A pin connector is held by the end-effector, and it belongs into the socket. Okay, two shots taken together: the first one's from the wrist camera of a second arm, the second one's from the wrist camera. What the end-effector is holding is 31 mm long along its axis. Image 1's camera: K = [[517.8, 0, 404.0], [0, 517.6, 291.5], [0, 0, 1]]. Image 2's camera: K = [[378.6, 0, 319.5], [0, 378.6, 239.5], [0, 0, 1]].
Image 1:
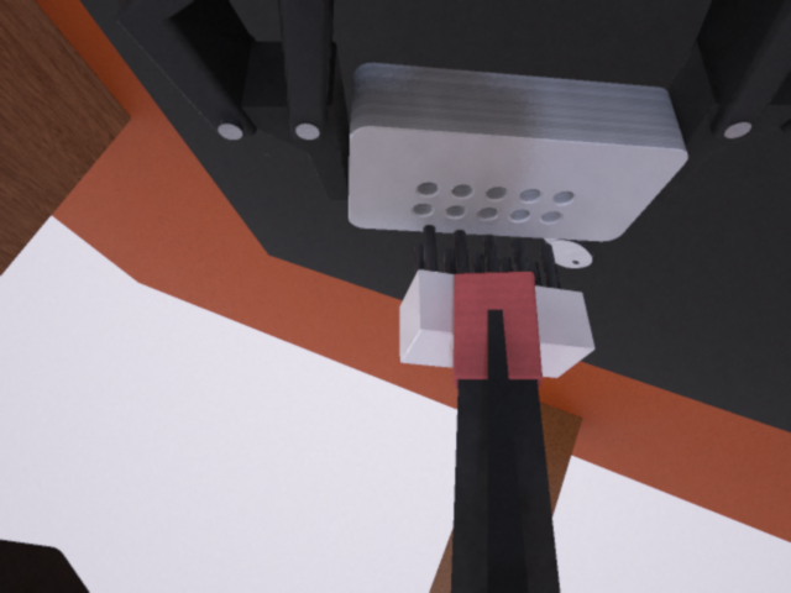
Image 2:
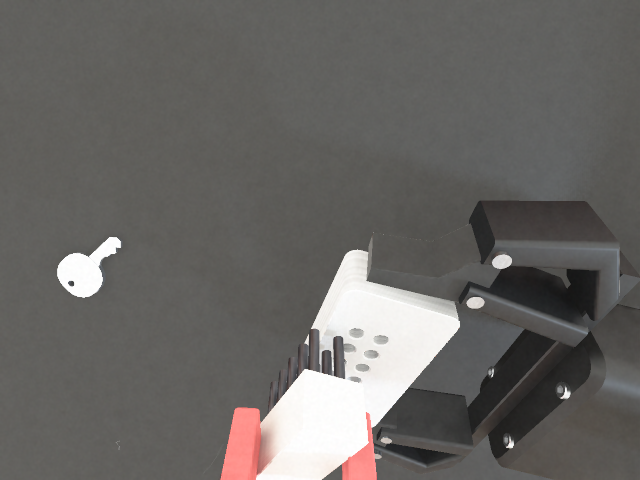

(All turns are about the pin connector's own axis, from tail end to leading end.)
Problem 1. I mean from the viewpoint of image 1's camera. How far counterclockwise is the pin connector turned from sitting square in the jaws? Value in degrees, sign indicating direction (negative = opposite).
-23
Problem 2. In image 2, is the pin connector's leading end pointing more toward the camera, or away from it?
Away
